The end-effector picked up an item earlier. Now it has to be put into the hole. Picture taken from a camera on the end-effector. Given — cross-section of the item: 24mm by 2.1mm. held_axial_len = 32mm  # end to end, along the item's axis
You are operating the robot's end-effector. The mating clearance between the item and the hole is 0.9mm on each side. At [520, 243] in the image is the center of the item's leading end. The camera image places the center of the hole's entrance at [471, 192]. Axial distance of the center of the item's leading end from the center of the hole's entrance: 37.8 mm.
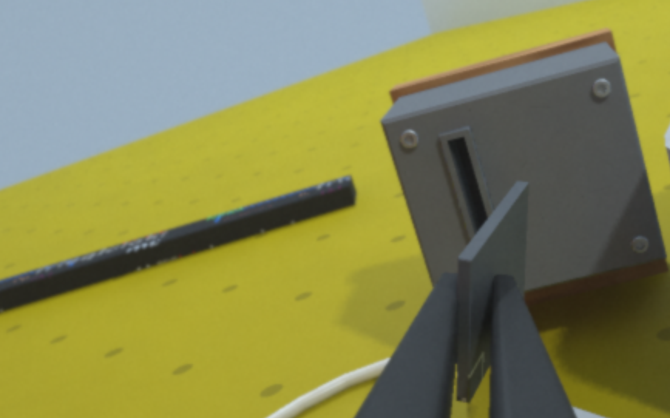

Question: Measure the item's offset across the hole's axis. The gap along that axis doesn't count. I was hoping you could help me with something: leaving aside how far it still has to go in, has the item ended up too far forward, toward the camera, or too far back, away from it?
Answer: forward
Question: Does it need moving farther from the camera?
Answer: Yes.
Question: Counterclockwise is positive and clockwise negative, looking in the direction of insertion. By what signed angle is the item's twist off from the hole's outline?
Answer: -18°
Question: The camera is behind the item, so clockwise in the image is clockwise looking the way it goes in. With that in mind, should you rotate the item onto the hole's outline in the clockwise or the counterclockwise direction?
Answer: Rotate it in the counterclockwise direction.
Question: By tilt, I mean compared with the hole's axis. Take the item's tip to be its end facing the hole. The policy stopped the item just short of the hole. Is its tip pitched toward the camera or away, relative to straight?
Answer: Its tip is pitched toward the camera.
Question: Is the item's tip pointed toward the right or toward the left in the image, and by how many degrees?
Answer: Toward the right, 15°
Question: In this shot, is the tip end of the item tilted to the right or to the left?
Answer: It's tilted to the right.
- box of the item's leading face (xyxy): [513, 180, 529, 302]
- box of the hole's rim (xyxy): [446, 136, 495, 246]
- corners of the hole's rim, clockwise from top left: [446, 140], [464, 136], [495, 242], [478, 246]
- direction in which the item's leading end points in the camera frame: [0.29, -0.32, 0.90]
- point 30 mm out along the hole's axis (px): [462, 237]
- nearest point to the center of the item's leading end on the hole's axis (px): [459, 252]
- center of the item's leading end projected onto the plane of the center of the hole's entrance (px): [520, 185]
